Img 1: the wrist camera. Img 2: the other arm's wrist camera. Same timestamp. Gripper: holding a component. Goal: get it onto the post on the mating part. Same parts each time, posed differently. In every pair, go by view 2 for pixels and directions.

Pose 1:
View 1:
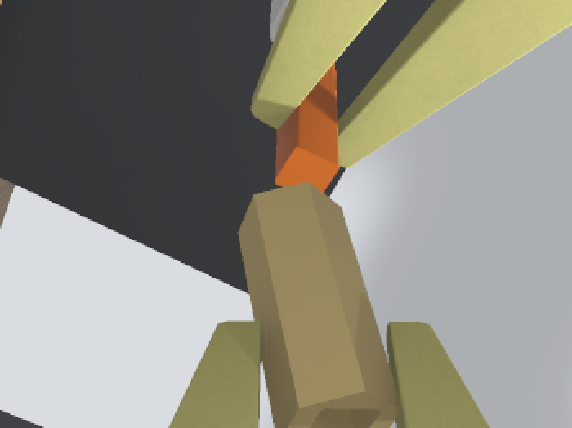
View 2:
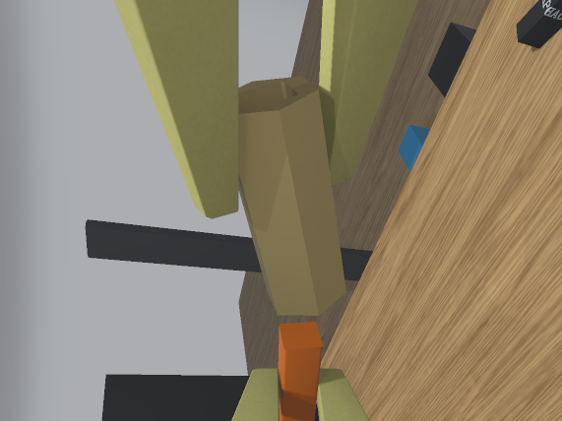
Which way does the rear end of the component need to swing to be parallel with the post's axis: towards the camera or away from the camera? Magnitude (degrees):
2° away
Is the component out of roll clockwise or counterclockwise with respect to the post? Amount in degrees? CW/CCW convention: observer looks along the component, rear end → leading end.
8° counterclockwise

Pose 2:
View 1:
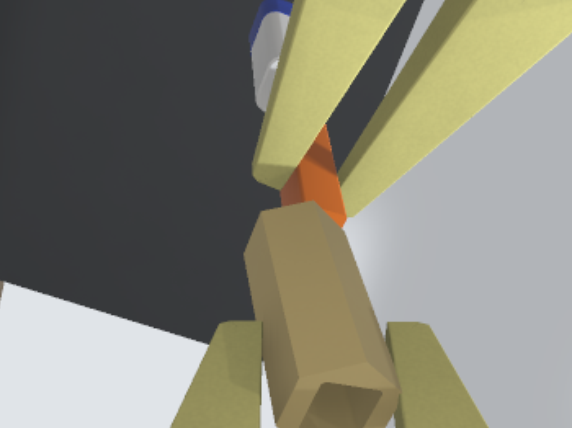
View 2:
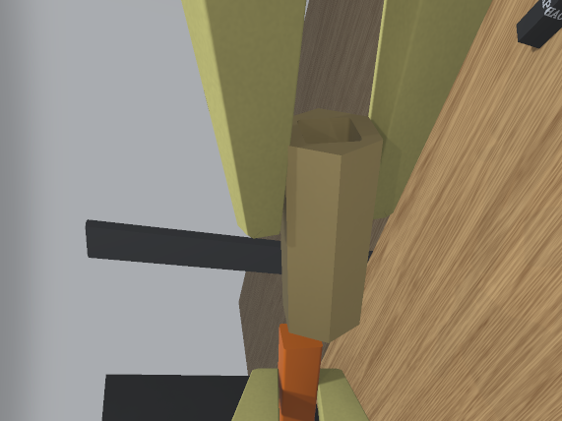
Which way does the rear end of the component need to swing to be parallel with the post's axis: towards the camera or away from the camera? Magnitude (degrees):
4° away
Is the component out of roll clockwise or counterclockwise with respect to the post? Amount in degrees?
0°
